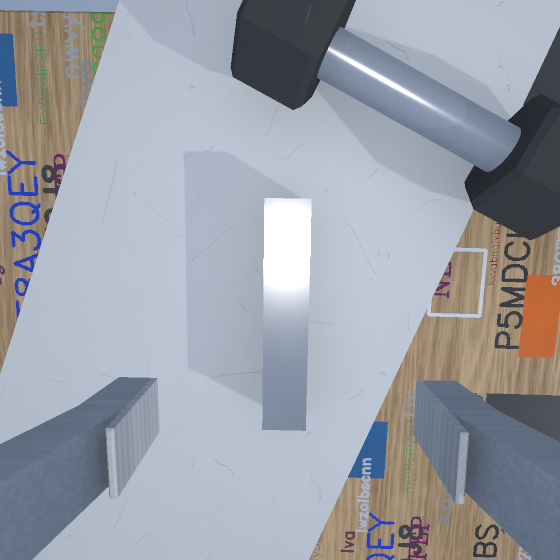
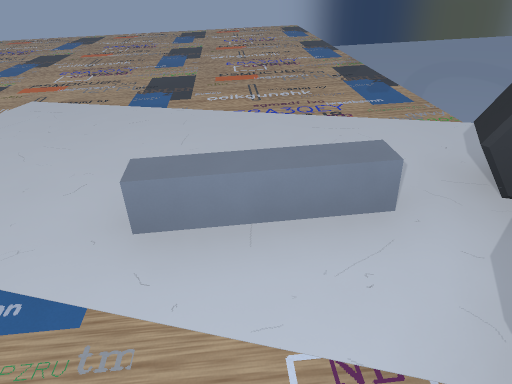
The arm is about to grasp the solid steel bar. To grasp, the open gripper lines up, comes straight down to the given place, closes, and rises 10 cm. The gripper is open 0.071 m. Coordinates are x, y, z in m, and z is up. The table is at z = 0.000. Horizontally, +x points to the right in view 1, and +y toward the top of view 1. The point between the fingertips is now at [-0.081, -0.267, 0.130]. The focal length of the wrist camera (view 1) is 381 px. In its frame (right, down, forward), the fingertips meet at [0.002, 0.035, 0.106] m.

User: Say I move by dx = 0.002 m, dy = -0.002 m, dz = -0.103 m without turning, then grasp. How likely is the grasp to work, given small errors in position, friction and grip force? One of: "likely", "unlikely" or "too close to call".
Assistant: too close to call

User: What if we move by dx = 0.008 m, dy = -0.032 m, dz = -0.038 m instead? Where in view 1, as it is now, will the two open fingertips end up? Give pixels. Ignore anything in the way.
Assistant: [216, 438] and [399, 440]

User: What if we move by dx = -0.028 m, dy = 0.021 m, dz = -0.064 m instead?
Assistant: [140, 293] and [302, 294]

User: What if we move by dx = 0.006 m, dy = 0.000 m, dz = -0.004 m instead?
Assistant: [184, 398] and [430, 401]

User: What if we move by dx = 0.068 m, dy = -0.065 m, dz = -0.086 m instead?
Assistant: [348, 449] and [485, 451]

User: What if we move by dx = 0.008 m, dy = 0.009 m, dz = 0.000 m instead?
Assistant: [188, 375] and [447, 377]

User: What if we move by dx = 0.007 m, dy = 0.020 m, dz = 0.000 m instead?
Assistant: [182, 336] and [444, 338]

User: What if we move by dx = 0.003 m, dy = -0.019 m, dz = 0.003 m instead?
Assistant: [169, 476] and [427, 480]

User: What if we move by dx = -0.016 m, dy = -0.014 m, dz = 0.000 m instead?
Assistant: [105, 452] and [354, 455]
